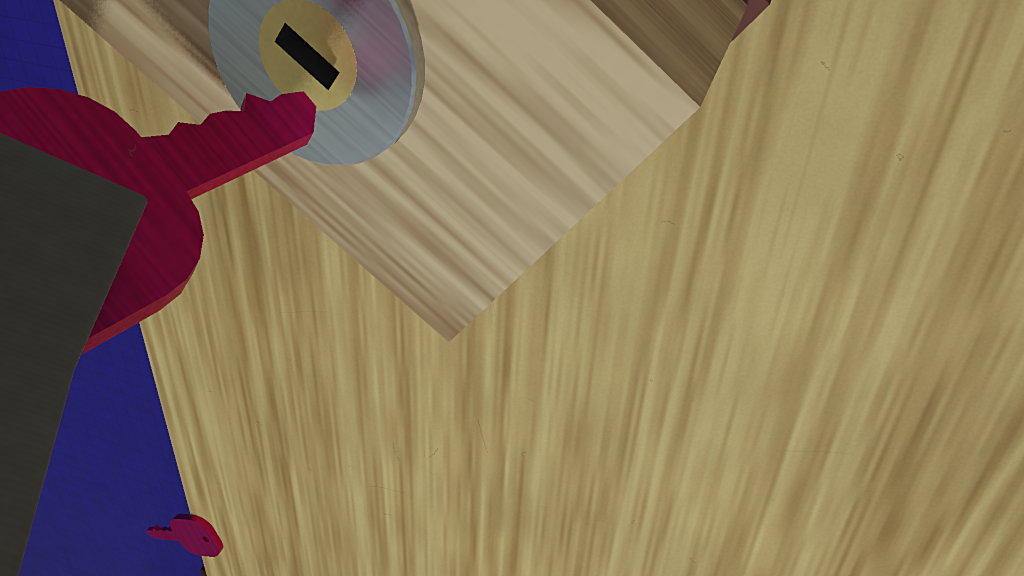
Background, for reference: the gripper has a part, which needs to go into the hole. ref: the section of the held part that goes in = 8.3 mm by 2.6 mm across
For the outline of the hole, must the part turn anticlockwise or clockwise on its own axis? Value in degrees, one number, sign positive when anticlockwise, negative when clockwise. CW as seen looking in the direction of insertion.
0

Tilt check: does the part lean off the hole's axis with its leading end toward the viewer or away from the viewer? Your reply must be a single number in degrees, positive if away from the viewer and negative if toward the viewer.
-14

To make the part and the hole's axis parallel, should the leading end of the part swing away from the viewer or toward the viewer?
away

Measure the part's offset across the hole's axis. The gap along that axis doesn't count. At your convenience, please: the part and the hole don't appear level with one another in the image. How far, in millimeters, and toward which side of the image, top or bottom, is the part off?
Toward the bottom, 5 mm

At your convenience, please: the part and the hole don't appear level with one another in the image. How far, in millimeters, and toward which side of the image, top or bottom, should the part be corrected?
Toward the top, 5 mm
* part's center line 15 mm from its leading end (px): x=207, y=147
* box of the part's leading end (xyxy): [297, 91, 316, 118]
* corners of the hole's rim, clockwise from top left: x=285, y=22, x=340, y=72, x=328, y=90, x=274, y=41
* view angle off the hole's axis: 38°
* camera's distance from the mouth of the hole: 11.0 cm
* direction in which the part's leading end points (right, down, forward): [0.58, -0.47, 0.67]
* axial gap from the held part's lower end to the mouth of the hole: 5 mm
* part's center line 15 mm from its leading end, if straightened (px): x=233, y=150
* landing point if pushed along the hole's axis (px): x=328, y=91
